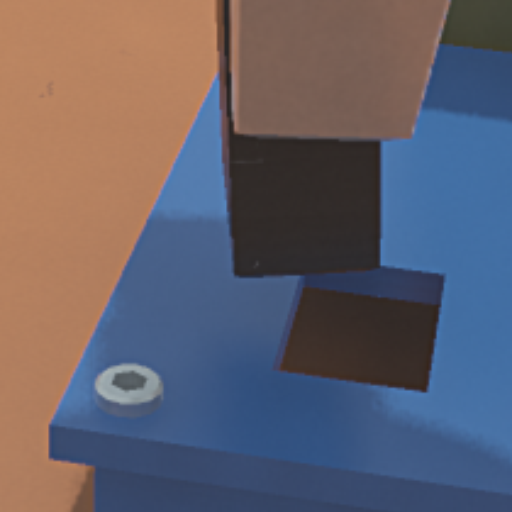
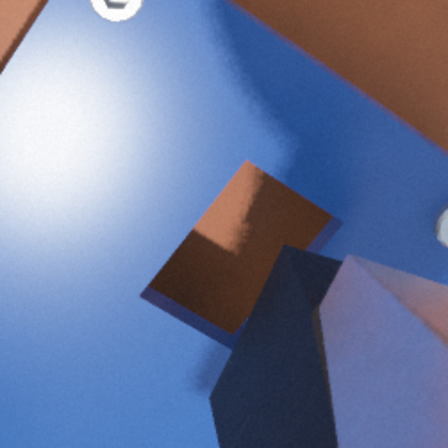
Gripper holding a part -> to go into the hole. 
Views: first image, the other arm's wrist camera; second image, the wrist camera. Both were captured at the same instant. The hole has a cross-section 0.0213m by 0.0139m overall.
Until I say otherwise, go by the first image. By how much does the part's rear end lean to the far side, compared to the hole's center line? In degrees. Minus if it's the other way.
-3.5
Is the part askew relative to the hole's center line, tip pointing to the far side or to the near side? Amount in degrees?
far side, 3.5°
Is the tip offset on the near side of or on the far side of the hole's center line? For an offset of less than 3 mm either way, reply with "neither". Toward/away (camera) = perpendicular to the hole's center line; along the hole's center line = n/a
neither
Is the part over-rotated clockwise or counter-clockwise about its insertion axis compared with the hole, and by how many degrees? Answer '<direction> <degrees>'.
counter-clockwise 13.4
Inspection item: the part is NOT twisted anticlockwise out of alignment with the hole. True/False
False
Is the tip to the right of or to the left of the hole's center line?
left
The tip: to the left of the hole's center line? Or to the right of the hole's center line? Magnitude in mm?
left, 6.9 mm
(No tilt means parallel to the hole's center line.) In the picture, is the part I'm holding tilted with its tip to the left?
No
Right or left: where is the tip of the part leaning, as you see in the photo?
right
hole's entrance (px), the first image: (363, 319)
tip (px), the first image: (297, 219)
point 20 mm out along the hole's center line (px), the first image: (383, 127)
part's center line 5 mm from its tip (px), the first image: (296, 172)
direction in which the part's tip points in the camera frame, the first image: [0.02, 0.86, 0.51]
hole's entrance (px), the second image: (240, 261)
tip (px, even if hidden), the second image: (297, 334)
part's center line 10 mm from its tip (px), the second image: (318, 388)
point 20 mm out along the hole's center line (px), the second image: (250, 361)
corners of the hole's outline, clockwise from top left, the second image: (246, 159), (344, 222), (233, 351), (138, 296)
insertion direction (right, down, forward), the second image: [0.02, -0.29, 0.96]
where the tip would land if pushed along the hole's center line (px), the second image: (288, 288)
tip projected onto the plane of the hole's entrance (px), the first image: (289, 310)
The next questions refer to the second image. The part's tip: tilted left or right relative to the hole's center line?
left
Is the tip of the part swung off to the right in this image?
No.
